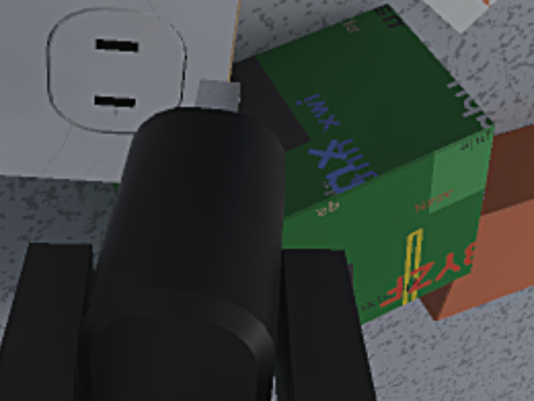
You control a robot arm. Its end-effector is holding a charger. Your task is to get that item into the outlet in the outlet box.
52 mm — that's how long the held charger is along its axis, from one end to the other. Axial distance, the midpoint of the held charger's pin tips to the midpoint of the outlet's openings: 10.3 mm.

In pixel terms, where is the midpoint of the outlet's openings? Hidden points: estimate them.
x=115, y=74
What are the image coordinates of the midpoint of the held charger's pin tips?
x=218, y=116
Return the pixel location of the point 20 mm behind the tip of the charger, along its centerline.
x=204, y=204
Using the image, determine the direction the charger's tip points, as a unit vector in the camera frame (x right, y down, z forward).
[0.10, -0.48, 0.87]
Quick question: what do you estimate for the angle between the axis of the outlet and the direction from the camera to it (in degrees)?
43
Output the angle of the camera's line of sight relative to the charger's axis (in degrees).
37
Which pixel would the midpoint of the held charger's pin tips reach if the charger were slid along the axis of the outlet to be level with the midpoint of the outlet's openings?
x=218, y=72
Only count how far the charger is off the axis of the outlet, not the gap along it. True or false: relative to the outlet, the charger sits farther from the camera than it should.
False
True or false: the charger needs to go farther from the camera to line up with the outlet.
True
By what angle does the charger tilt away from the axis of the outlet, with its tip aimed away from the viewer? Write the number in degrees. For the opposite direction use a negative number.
8
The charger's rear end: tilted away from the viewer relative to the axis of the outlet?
No
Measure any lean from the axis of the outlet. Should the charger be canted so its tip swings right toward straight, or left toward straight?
Left
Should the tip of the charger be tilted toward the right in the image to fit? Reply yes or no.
no
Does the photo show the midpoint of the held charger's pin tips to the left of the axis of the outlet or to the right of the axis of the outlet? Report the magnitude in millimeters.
17.0 mm right
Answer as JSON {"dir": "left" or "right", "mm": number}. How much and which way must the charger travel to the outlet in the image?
{"dir": "left", "mm": 17.0}
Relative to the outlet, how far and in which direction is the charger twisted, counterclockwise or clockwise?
It's twisted 3° counterclockwise.
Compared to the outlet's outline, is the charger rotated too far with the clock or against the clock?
against
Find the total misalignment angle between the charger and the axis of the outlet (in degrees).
10
